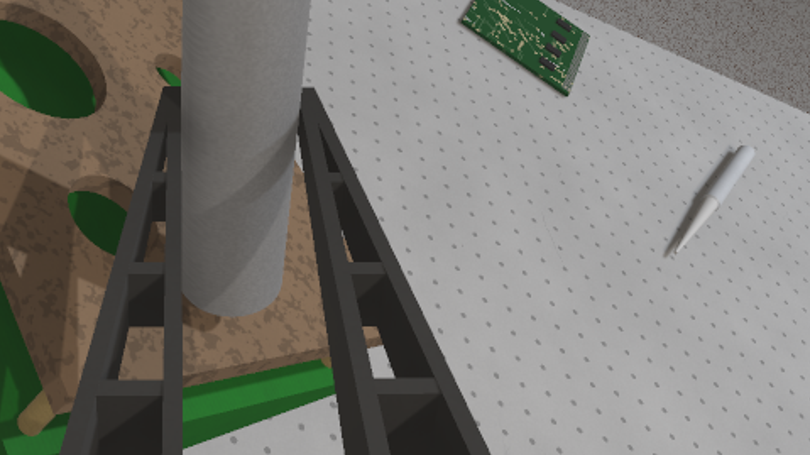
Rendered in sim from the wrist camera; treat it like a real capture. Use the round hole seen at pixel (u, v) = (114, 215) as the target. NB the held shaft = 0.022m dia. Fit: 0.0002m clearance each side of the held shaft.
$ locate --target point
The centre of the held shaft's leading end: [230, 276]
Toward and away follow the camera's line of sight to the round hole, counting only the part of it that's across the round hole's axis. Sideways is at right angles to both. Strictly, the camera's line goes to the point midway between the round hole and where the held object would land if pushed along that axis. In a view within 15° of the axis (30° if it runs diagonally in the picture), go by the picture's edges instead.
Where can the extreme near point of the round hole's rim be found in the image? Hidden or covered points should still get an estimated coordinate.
[88, 239]
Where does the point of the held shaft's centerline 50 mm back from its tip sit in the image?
[241, 82]
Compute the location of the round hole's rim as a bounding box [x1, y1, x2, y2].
[67, 175, 158, 259]
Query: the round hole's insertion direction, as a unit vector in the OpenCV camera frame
[-0.56, 0.67, 0.48]
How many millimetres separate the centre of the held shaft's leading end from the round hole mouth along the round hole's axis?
7.0 mm
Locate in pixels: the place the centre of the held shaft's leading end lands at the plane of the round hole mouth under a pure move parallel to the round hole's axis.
[211, 295]
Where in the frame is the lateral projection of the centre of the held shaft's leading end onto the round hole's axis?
[131, 195]
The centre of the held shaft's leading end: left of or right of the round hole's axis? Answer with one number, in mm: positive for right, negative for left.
26.9
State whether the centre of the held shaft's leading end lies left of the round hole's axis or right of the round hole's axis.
right
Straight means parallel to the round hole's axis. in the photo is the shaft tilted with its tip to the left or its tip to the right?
right
